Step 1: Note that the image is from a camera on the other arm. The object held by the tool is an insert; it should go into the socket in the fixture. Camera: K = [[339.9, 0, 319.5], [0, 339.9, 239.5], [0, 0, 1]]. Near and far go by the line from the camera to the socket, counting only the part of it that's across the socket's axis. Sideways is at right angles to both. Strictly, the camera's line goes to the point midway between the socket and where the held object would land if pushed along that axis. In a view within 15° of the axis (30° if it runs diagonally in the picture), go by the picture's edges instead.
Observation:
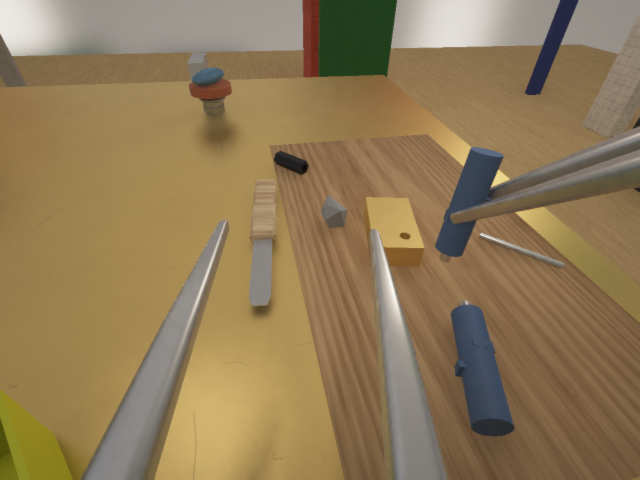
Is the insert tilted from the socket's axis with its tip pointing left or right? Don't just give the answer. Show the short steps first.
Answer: Tip at (444, 259)
50 mm back along its center line: (471, 190)
If it were straight, that would be at (466, 195)
The difference has a component of 5.0 px right
At about 1.82 px/mm, that's 5.0 / 1.82 = 2.7 mm
Its rear end leans asin(2.7 / 50) = 3° that way, so its tip points left
Answer: Left
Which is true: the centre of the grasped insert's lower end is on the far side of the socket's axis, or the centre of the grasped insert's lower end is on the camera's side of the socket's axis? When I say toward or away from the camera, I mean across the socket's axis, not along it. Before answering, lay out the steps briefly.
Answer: Tip at (444, 259), socket at (405, 235)
Gap along the axis ≈ 0.9 mm
Pushed straight in, it lands at (444, 260)
Its miss has a component of 13.7 px towards the camera
Scale that way ≈ 0.89 px/mm
Offset = 13.7 / 0.89 = 15.4 mm
Answer: Camera's side
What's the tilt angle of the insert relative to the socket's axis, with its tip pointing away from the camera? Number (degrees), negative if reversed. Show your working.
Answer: Tip at (444, 259)
50 mm back along its center line: (471, 190)
If it were straight, that would be at (466, 195)
The difference has a component of 8.6 px away from the camera
At about 0.84 px/mm, that's 8.6 / 0.84 = 10.2 mm
Its rear end leans asin(10.2 / 50) = 12° that way, so its tip points towards the camera
Answer: -12
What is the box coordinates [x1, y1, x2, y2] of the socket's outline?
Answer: [399, 232, 410, 239]
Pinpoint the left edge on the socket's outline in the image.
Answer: (399, 234)
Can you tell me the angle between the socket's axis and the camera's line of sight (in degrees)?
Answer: 53
